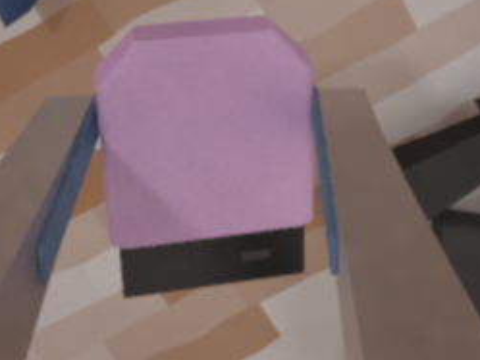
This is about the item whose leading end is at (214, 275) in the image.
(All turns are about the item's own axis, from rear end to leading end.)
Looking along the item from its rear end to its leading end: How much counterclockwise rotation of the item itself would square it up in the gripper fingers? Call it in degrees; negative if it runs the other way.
-10
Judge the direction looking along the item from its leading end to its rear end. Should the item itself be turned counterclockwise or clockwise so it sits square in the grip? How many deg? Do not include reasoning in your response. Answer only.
10° counterclockwise
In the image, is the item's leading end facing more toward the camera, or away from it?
away
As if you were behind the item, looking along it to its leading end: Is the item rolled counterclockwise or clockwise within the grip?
counterclockwise
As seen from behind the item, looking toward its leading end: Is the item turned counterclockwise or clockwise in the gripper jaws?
counterclockwise
